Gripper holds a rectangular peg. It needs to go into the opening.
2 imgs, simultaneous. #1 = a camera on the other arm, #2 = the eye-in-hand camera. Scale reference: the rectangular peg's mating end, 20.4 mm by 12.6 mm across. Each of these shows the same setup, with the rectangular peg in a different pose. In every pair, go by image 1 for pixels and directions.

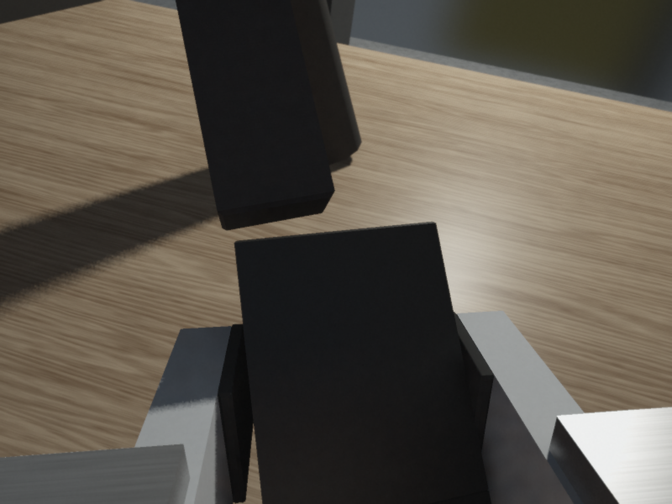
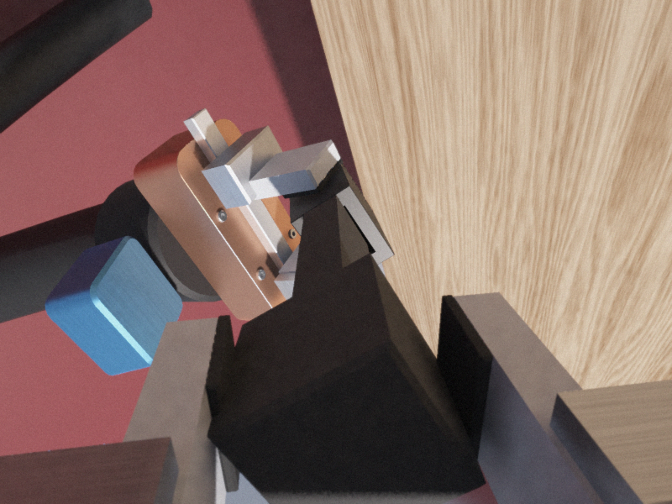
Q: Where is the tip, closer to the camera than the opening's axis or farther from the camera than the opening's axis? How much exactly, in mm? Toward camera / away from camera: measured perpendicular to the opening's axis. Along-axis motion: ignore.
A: 0.5 mm closer

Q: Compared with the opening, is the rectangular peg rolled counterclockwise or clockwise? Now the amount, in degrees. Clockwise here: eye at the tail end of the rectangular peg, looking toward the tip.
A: 1.2° clockwise

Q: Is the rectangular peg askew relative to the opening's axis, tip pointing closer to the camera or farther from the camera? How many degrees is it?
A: 2.9° farther

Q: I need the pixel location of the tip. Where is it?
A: (276, 214)

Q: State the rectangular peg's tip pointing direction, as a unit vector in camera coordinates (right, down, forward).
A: [0.22, 0.97, -0.14]

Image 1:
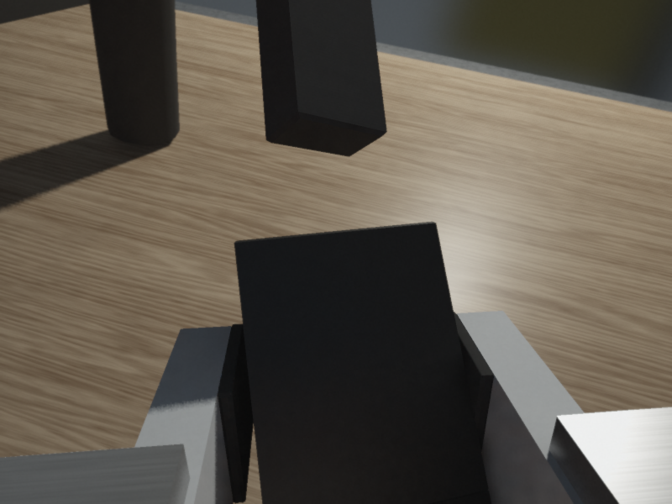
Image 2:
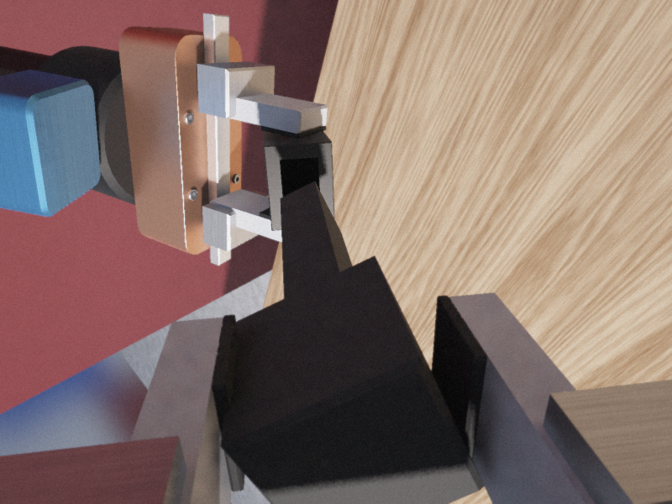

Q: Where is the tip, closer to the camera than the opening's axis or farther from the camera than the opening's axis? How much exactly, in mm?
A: 2.4 mm farther

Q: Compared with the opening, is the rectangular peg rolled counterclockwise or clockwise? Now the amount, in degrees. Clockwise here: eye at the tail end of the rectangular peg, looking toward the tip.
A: 23.6° counterclockwise

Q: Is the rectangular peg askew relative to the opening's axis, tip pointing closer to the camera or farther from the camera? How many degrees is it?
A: 0.7° farther

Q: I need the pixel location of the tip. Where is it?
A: (327, 139)

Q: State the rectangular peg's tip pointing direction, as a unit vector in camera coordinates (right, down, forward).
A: [0.09, 0.98, -0.18]

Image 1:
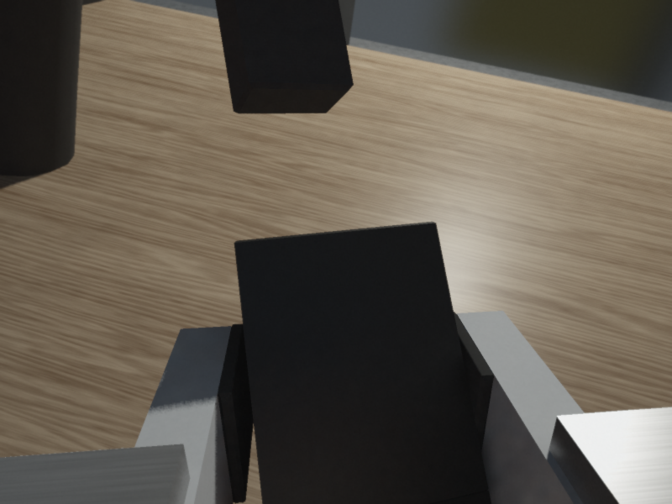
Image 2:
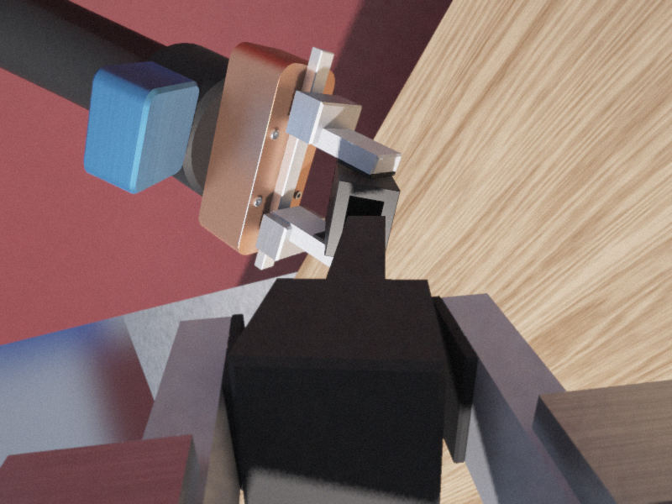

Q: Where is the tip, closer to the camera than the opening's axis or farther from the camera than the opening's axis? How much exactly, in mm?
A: 0.8 mm closer

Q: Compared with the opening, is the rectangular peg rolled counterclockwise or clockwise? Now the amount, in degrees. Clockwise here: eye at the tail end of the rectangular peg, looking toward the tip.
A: 12.4° counterclockwise

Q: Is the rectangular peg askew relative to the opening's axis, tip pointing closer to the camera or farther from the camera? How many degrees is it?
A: 7.7° farther

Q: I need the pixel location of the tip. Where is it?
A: (293, 102)

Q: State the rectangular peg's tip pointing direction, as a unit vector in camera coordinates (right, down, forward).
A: [0.17, 0.98, -0.06]

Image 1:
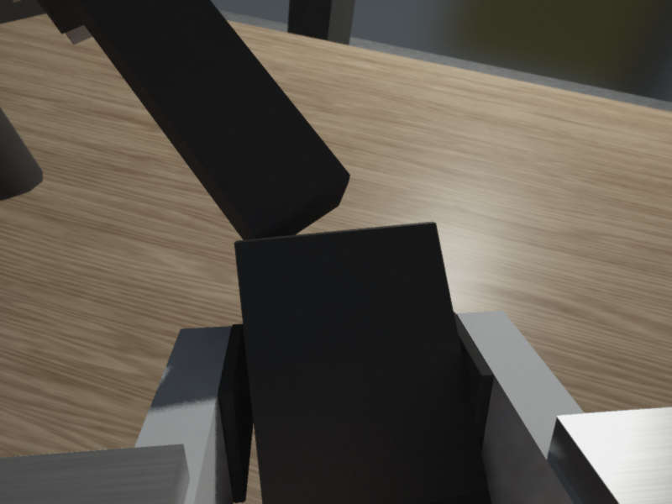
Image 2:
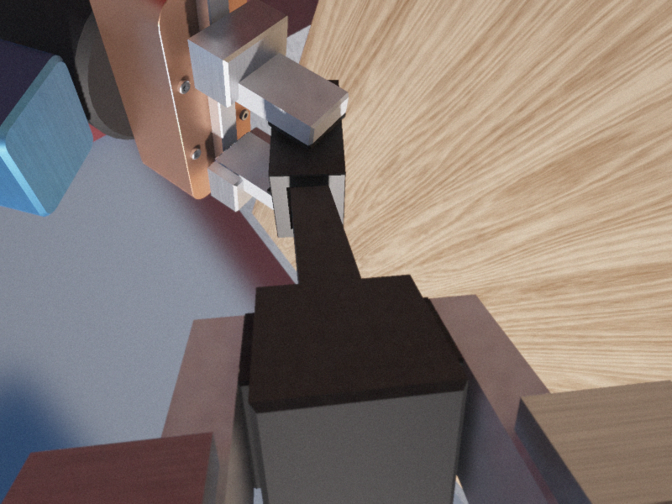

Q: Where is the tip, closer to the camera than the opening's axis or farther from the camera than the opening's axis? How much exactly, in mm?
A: 0.1 mm farther

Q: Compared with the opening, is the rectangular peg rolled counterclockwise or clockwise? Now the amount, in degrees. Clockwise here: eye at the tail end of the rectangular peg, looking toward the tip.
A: 0.0°

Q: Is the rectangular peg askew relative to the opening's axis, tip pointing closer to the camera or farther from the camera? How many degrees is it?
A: 0.5° farther

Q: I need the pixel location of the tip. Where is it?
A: (304, 220)

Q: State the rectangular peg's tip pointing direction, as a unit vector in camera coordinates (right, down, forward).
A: [0.61, 0.78, -0.14]

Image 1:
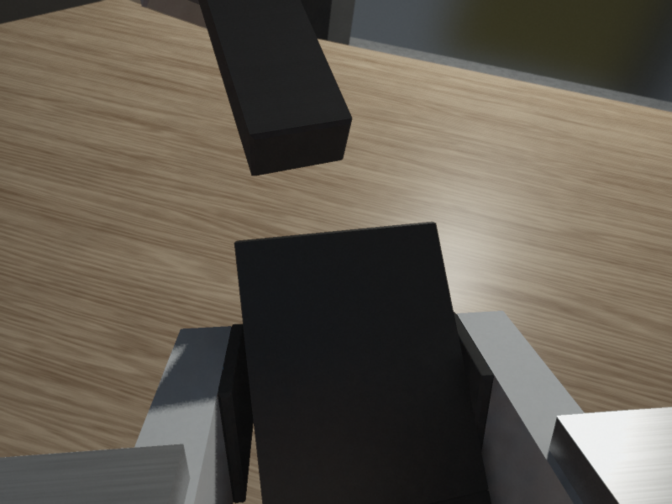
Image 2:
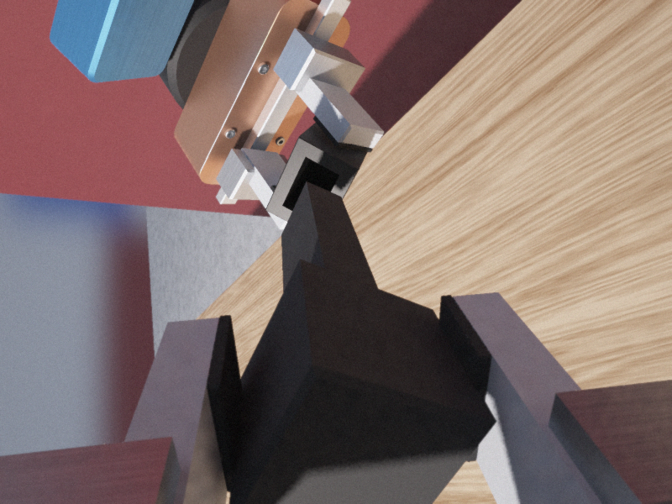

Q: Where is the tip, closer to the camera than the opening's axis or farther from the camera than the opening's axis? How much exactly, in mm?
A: 4.8 mm farther

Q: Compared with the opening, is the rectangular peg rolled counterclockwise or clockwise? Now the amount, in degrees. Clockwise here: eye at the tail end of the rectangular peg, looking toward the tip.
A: 0.4° counterclockwise

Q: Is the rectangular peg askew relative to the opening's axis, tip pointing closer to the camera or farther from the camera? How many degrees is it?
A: 13.5° closer

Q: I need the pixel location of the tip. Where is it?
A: (301, 150)

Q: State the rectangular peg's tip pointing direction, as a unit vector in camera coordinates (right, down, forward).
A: [0.31, 0.86, -0.40]
